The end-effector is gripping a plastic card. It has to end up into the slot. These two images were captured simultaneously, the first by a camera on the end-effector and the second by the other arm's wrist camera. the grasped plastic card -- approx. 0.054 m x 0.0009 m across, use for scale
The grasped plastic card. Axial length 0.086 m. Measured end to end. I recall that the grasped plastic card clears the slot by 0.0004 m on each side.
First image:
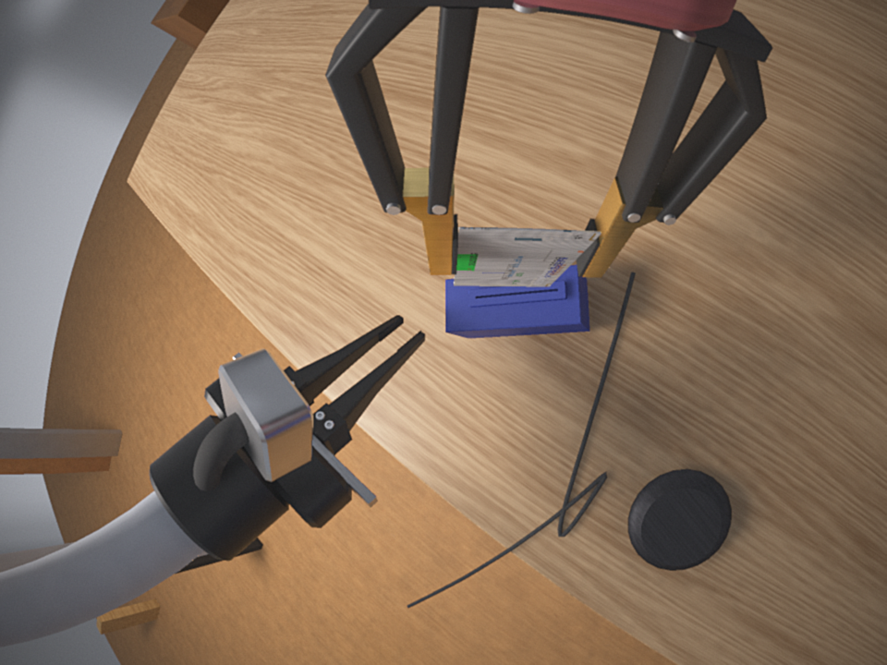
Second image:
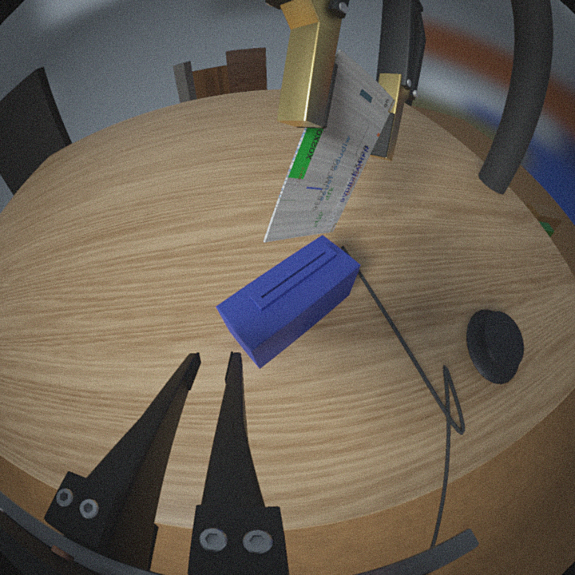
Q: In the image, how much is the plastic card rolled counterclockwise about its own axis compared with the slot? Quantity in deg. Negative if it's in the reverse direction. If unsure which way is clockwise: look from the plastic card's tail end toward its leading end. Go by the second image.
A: 0

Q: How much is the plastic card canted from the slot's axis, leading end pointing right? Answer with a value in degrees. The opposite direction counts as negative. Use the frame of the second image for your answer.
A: -18

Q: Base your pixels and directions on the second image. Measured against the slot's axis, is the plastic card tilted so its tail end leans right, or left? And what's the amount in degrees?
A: right, 18°

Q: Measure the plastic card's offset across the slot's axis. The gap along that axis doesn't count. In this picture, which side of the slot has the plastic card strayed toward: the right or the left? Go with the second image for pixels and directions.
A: It has strayed toward the right.

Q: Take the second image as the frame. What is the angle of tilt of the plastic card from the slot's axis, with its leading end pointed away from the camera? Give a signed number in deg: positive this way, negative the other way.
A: -19
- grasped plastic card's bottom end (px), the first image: (502, 285)
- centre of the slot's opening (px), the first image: (515, 293)
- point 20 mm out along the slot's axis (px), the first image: (505, 286)
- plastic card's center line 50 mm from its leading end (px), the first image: (516, 258)
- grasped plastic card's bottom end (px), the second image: (303, 235)
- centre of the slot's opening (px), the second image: (296, 272)
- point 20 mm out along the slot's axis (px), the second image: (296, 251)
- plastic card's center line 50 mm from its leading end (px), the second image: (342, 145)
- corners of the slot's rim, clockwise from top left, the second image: (261, 296), (325, 251), (326, 252), (263, 297)
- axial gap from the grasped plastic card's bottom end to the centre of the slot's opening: 33 mm
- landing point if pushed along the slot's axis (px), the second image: (301, 273)
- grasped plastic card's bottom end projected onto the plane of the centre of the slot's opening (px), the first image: (518, 296)
